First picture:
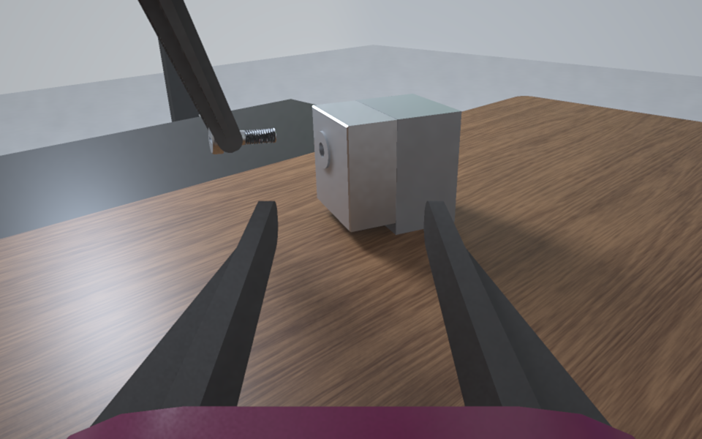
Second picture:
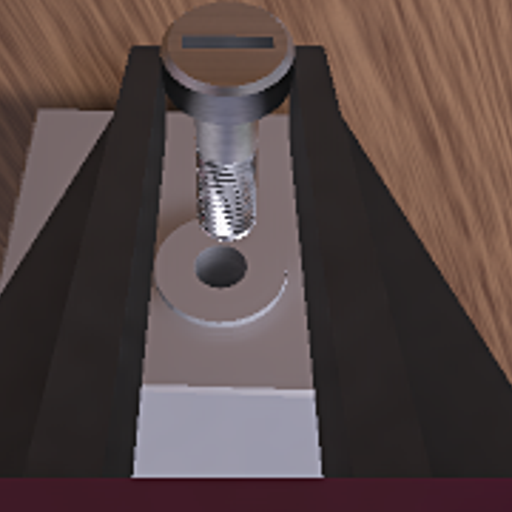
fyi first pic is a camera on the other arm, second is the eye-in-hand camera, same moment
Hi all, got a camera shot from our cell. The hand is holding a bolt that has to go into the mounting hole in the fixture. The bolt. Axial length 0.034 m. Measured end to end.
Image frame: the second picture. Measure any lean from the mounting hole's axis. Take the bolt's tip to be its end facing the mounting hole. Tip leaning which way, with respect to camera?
Away from the camera.
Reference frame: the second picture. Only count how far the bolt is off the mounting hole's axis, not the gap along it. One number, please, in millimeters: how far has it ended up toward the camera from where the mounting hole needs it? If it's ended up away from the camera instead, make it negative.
+11.3 mm
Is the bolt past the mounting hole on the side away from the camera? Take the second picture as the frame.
No
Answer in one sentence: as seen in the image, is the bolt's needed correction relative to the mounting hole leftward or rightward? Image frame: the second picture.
Its needed correction is leftward.
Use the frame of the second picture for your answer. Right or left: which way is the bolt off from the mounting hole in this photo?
It's off to the right.
